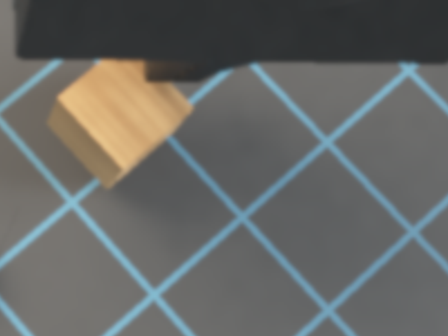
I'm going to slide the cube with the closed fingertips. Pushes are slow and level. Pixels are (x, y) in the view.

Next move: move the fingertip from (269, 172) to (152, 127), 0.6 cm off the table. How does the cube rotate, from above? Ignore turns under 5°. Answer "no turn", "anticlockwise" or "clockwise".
anticlockwise
